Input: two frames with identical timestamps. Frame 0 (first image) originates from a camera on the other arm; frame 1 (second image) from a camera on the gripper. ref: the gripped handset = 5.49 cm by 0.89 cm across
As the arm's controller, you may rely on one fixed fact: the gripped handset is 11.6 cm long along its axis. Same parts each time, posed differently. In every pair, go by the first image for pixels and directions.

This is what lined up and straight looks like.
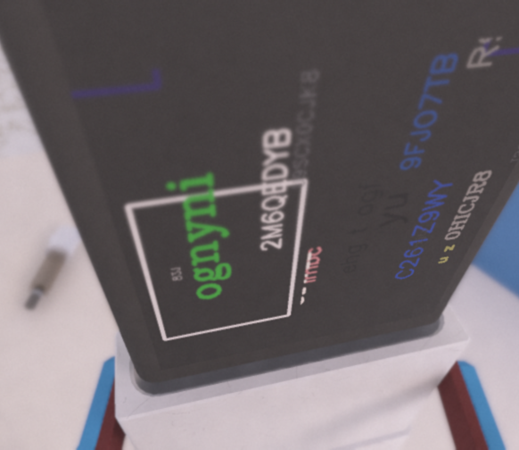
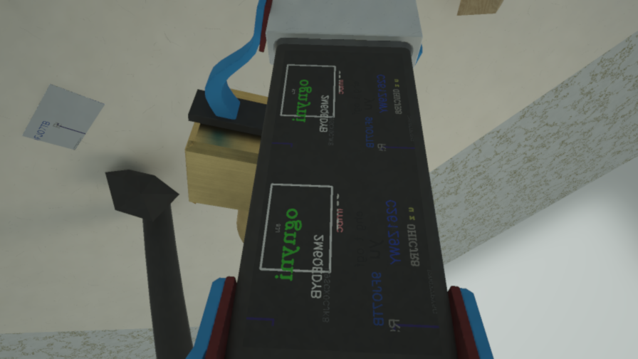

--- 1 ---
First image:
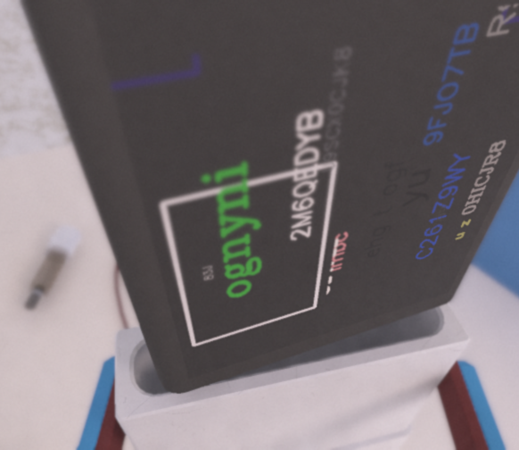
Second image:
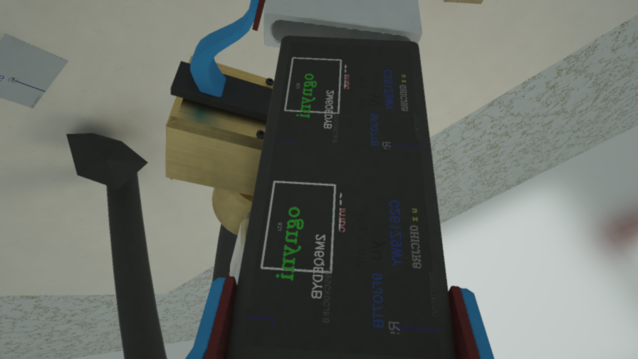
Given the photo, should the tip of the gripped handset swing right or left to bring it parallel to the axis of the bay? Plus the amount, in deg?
left, 2°
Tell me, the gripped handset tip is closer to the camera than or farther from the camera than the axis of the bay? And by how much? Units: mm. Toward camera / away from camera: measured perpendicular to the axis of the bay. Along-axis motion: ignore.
farther, 1 mm
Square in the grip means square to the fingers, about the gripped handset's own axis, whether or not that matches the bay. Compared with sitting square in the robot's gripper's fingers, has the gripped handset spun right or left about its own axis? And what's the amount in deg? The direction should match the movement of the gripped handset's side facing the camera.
0°
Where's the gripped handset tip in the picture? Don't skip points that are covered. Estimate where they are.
(314, 326)

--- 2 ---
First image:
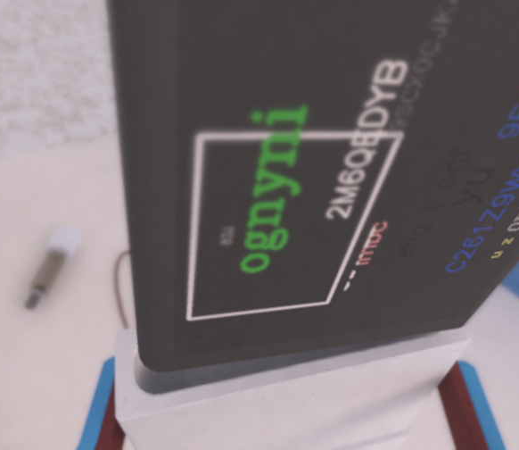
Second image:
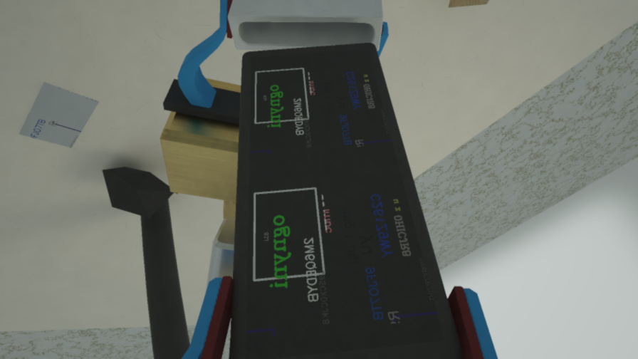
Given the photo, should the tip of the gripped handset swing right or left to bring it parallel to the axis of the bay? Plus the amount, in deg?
right, 7°
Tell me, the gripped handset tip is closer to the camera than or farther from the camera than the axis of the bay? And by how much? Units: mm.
closer, 2 mm
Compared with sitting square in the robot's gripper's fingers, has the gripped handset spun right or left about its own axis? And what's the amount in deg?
right, 1°
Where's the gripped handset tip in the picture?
(315, 326)

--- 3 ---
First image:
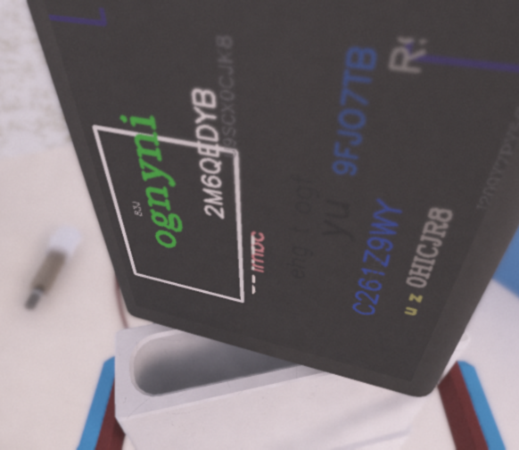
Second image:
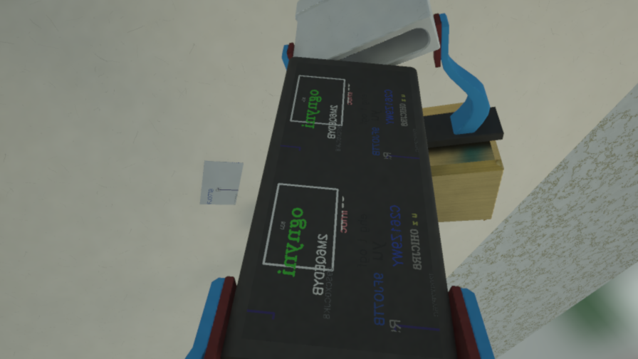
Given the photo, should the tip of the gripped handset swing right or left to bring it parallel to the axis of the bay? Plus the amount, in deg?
left, 2°
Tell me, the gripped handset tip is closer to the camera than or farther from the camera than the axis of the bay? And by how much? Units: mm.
closer, 2 mm
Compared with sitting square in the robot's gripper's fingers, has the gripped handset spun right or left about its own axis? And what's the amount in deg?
left, 2°
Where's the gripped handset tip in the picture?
(270, 336)

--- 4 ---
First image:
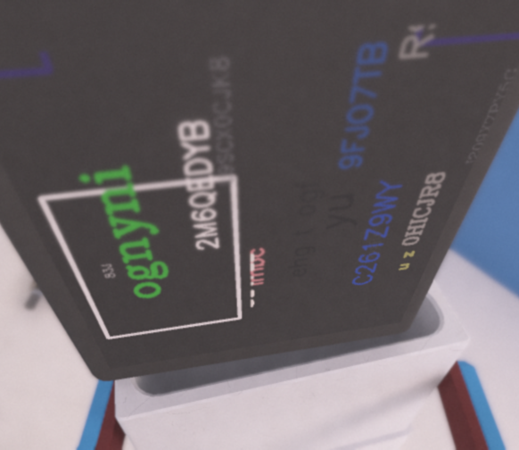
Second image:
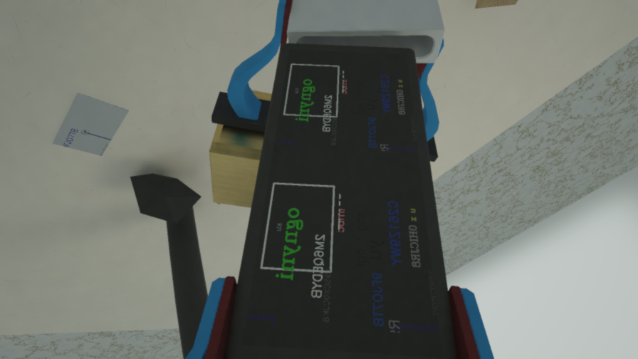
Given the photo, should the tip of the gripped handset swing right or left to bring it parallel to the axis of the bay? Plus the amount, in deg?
0°
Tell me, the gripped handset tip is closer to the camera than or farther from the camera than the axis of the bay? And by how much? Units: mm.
closer, 2 mm
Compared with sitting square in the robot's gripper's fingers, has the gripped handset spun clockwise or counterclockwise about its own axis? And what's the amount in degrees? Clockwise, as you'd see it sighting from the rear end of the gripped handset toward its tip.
0°
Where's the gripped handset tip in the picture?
(256, 335)
